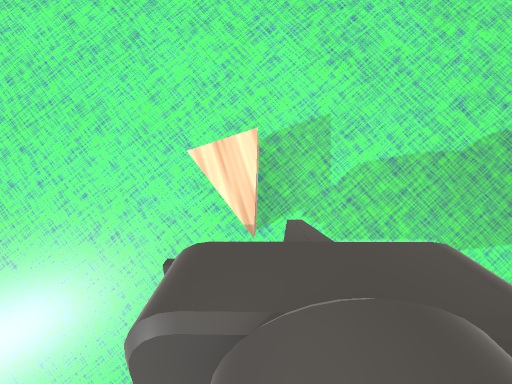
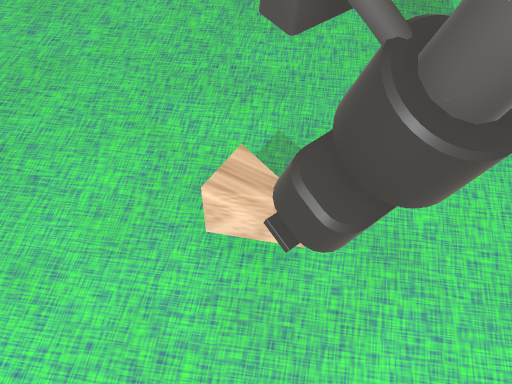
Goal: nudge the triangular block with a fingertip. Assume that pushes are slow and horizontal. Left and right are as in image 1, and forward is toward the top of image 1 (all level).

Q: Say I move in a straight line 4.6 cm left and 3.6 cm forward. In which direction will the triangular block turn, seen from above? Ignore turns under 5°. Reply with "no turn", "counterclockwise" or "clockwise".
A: clockwise

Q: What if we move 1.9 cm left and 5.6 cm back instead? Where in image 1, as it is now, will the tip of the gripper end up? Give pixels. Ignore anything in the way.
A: [266, 311]

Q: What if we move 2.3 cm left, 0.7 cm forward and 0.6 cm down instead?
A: [260, 216]

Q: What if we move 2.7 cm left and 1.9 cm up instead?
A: [254, 230]
